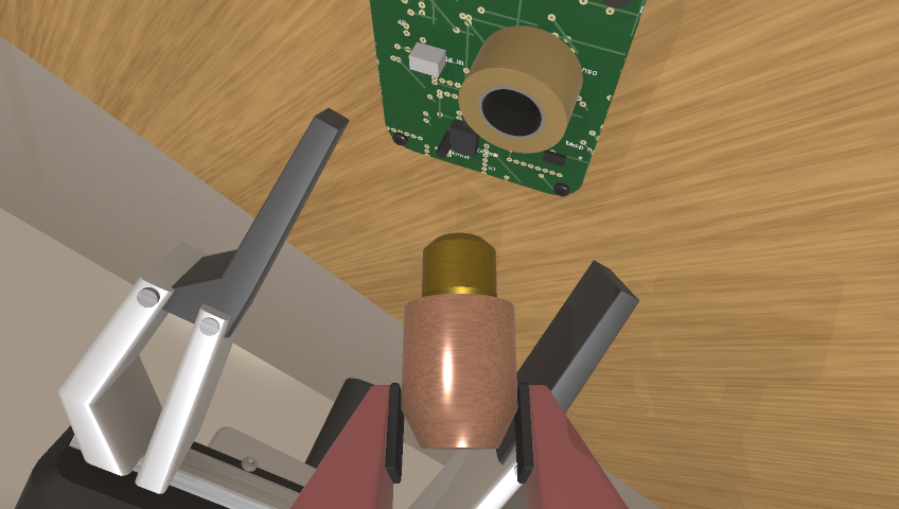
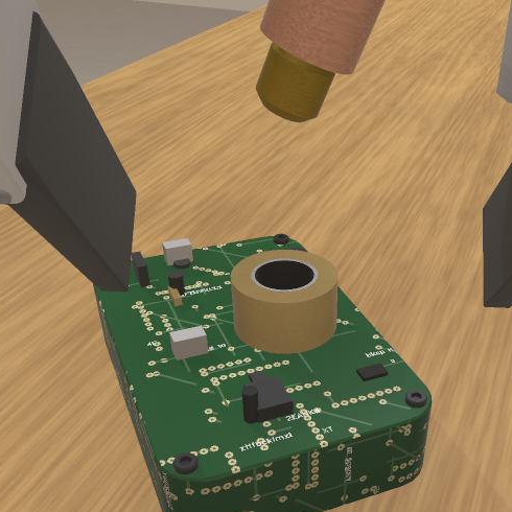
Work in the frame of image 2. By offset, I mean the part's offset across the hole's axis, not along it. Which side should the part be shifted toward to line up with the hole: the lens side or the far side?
the lens side
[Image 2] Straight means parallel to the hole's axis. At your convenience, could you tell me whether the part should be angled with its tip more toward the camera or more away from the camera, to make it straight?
Toward
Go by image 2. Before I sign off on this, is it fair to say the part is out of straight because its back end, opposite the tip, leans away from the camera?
No
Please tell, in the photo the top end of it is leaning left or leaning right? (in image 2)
right
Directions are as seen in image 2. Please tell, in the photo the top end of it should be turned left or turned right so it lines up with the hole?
left
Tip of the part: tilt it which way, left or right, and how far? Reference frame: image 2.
23° to the right
